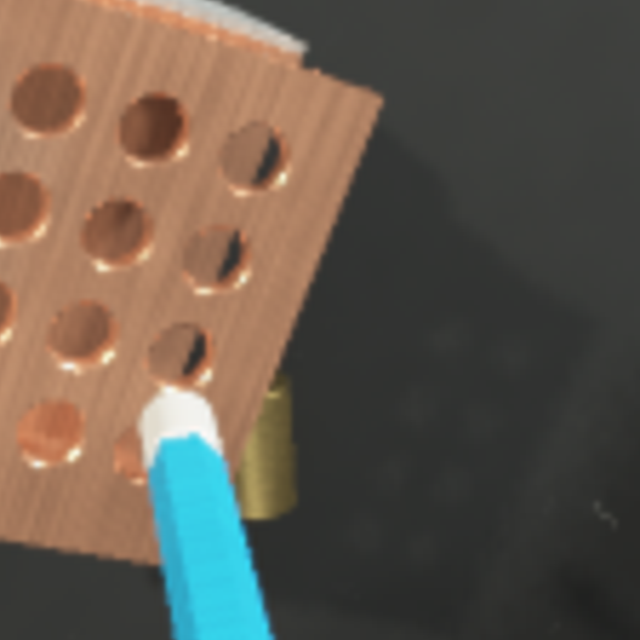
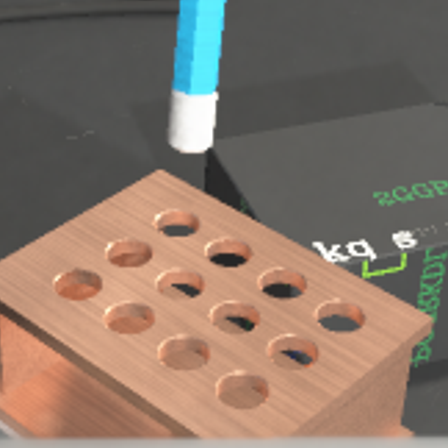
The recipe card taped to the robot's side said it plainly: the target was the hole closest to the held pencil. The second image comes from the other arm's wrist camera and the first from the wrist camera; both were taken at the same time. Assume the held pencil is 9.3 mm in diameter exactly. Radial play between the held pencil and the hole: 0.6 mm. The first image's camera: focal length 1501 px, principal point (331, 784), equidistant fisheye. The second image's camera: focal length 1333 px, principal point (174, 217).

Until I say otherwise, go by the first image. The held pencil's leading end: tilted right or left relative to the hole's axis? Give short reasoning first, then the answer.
Leading end at (175, 421)
30 mm back along its center line: (200, 535)
If it were straight, that would be at (251, 528)
The difference has a component of 50.0 px left
At about 8.72 px/mm, that's 50.0 / 8.72 = 5.7 mm
Its back end leans asin(5.7 / 30) = 11° that way, so its leading end points right
Final answer: right
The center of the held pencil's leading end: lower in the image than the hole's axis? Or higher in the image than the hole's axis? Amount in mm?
higher, 2.3 mm
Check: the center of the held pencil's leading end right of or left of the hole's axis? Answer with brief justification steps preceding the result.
Leading end at (175, 421), hole at (83, 335)
Gap along the axis ≈ 39.2 mm
Pushed straight in, it lands at (103, 318)
Its miss has a component of 21.2 px right
Scale that way ≈ 6.56 px/mm
Offset = 21.2 / 6.56 = 3.2 mm
Final answer: right
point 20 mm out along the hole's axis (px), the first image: (115, 385)
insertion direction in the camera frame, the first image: [-0.36, -0.59, 0.72]
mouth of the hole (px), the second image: (180, 283)
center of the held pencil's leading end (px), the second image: (189, 146)
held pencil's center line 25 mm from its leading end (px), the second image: (200, 29)
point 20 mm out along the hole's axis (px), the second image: (182, 211)
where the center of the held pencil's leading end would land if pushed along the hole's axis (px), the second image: (185, 294)
